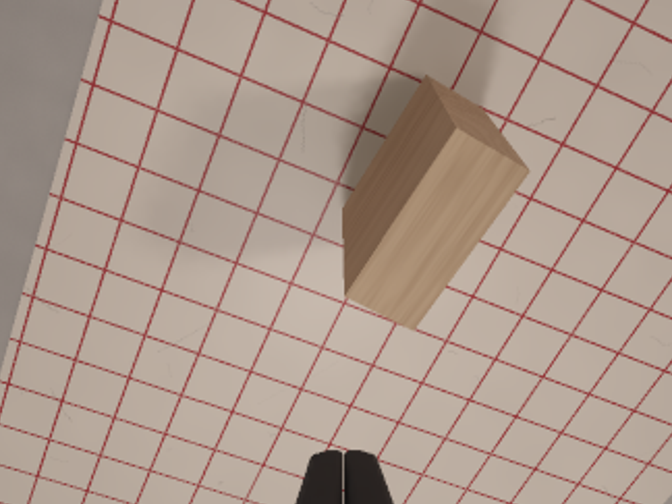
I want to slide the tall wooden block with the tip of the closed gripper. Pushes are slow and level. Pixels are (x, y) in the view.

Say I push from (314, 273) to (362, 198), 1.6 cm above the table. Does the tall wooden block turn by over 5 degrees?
Yes
